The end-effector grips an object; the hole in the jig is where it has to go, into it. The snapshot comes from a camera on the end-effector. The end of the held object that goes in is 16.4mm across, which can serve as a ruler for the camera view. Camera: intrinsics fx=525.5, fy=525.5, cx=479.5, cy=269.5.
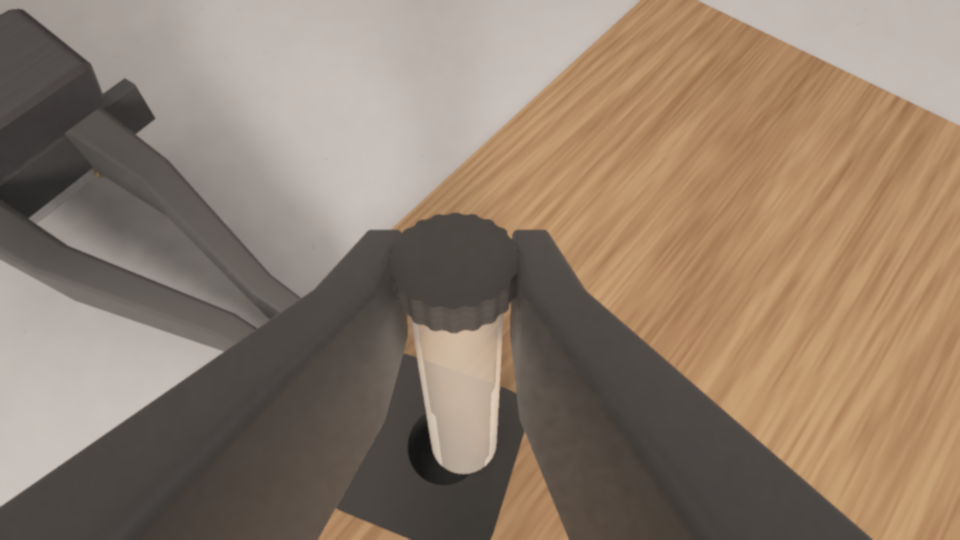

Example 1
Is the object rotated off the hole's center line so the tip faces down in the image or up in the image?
down
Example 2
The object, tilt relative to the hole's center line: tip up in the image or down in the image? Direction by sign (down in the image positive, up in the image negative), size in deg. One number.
15
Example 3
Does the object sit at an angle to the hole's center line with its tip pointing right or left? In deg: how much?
left, 1 deg
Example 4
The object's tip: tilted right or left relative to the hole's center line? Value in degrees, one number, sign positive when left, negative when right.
1
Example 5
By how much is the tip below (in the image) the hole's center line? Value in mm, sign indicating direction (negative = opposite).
-0.1
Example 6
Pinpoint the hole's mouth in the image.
x=444, y=445
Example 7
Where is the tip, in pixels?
x=464, y=442
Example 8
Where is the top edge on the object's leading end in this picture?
x=464, y=416
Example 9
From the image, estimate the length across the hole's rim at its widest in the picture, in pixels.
79 px
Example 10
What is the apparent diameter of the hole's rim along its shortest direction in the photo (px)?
74 px
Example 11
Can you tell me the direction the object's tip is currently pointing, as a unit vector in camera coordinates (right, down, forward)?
[0.00, 0.66, 0.75]
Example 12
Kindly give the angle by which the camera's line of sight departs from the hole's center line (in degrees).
10 deg
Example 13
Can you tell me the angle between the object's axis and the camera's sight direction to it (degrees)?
23 deg
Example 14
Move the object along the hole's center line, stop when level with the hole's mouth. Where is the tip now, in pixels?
x=464, y=444
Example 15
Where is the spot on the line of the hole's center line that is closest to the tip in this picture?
x=443, y=443
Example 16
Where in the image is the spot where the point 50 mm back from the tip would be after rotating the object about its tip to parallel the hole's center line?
x=451, y=396
